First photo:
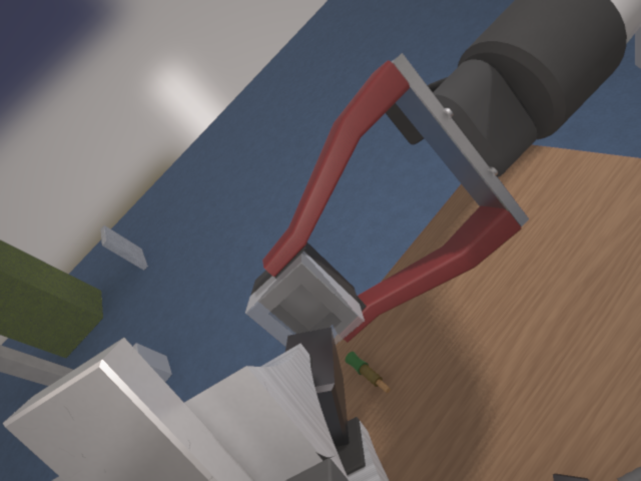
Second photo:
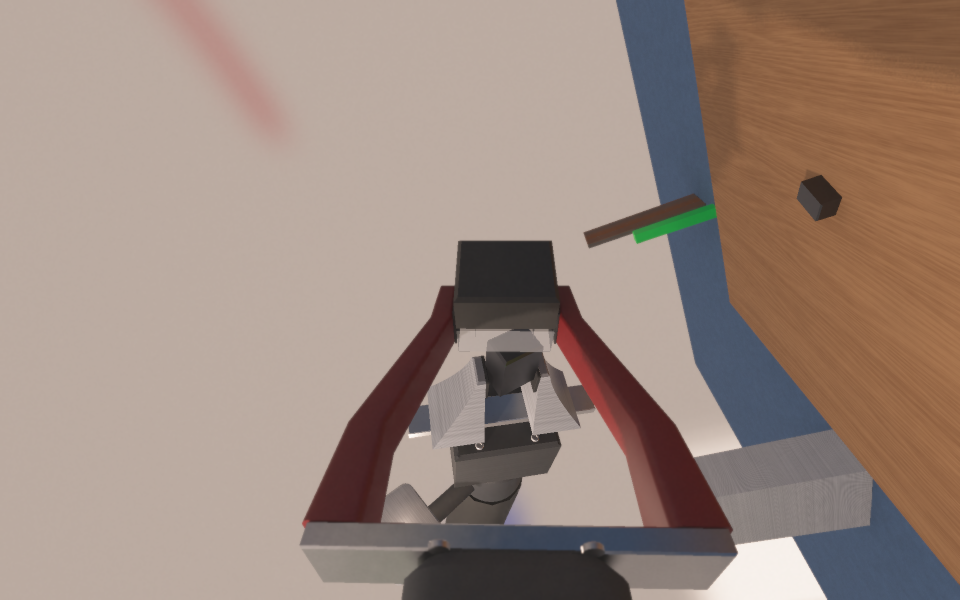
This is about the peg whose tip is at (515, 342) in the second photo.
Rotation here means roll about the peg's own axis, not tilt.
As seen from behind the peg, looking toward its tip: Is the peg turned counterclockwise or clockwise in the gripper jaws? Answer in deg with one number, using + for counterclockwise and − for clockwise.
-21
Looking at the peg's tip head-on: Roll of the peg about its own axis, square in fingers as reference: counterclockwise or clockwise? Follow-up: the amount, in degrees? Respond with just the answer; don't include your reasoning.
21° counterclockwise
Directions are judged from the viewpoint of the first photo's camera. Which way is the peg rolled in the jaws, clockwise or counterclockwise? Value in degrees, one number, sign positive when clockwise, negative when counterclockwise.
21
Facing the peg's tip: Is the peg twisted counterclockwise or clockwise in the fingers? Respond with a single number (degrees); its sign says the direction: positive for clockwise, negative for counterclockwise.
-21
